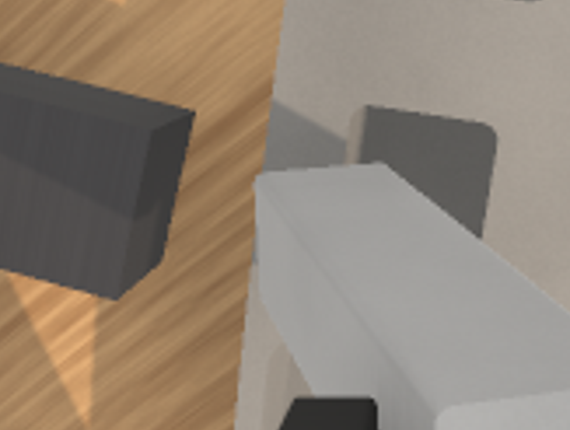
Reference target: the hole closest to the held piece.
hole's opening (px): (415, 186)
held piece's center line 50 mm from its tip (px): (403, 329)
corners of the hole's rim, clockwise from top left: (352, 102), (500, 125), (476, 269), (332, 247)
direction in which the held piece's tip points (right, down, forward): [-0.35, -0.38, 0.86]

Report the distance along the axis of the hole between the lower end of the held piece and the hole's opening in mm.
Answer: Can't tell exactly when looking along the axis: about 0 to 16 mm. A side view would settle it.
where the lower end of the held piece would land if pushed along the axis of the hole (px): (331, 223)
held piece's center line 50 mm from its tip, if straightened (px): (270, 308)

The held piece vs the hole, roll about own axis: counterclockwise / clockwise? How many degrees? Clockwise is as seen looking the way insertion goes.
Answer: counterclockwise, 9 deg

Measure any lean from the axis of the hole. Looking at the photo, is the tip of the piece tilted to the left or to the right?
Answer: To the left.

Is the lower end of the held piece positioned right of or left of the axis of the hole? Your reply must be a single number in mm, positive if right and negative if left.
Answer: -15.1

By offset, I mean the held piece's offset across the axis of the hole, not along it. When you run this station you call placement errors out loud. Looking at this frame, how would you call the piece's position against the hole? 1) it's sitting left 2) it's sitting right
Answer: 1

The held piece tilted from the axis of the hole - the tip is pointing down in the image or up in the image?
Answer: up

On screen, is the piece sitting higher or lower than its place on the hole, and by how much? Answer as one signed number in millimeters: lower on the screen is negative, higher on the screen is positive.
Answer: -6.5 mm

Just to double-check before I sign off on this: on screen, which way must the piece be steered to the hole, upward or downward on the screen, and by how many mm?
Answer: Upward, 6.5 mm
